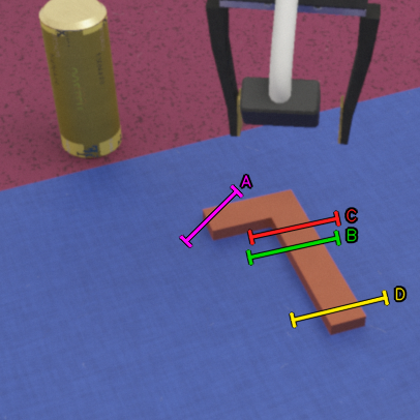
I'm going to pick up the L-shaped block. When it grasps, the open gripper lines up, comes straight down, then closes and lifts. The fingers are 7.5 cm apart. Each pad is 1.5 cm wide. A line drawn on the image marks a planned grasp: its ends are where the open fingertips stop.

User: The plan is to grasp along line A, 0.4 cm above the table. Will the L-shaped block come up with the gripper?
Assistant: No.
